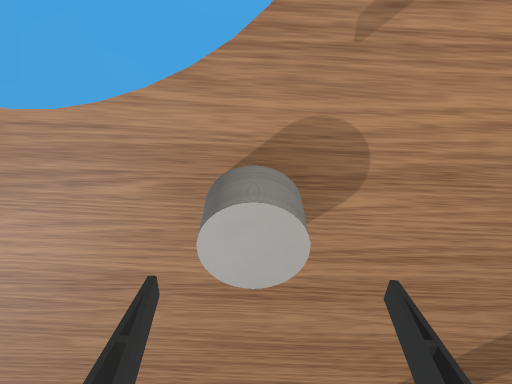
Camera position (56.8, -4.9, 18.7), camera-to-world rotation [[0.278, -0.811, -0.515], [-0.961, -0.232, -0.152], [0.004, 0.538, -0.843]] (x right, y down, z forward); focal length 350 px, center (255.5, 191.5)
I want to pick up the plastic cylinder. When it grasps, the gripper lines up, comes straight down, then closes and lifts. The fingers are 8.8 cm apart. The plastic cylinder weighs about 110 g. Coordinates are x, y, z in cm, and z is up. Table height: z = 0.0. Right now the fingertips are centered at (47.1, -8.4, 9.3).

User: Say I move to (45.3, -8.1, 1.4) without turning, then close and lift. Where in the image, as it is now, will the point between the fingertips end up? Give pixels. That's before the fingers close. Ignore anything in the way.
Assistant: (253, 205)

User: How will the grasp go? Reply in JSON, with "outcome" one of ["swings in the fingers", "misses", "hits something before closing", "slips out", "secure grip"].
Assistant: {"outcome": "secure grip"}

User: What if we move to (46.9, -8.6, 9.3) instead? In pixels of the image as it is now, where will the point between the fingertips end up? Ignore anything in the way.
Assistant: (275, 291)

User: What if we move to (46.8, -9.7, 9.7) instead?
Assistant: (302, 305)

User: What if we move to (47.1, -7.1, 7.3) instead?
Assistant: (241, 244)

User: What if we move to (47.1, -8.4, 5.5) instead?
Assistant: (269, 226)

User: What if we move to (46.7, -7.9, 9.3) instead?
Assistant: (257, 292)

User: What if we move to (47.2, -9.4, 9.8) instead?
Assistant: (298, 300)
